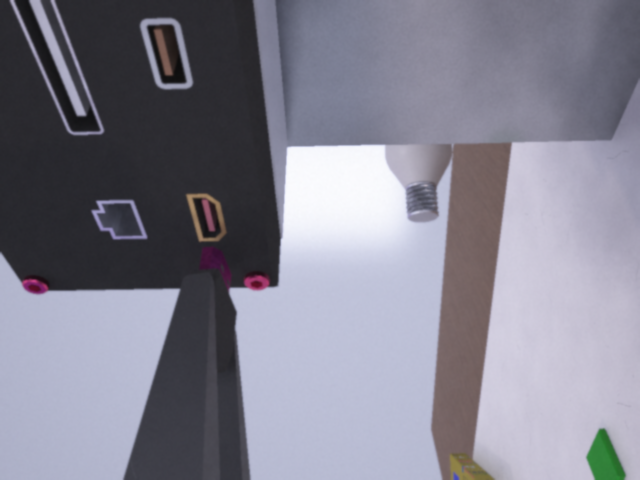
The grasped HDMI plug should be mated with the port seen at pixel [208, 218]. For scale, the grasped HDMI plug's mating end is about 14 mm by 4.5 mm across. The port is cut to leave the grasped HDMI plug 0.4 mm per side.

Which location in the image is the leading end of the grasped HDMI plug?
(218, 263)
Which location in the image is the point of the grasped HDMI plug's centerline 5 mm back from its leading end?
(216, 278)
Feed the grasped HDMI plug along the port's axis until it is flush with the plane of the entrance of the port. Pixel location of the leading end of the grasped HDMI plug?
(220, 252)
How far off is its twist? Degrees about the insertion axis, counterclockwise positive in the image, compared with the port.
+6
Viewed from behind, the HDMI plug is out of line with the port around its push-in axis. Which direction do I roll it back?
Clockwise
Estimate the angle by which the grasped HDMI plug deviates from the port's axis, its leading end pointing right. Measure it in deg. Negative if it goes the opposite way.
0
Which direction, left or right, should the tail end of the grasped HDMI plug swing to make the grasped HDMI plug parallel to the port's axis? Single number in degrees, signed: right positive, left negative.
0
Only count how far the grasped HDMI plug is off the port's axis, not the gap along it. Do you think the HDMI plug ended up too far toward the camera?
No
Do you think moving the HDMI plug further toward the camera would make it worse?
No
